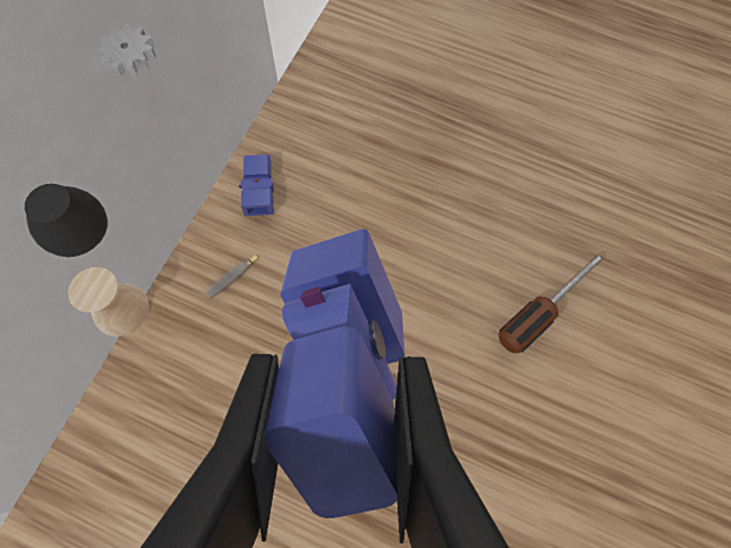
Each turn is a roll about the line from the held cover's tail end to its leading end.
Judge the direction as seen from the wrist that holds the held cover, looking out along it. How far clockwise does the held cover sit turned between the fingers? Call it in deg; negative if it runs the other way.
-22

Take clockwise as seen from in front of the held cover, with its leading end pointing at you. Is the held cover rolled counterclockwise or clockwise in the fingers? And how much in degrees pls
Clockwise, 22 degrees

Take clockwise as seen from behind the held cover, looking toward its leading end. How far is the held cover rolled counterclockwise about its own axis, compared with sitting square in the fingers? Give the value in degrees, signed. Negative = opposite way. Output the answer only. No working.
+22

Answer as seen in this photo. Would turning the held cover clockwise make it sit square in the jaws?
Yes
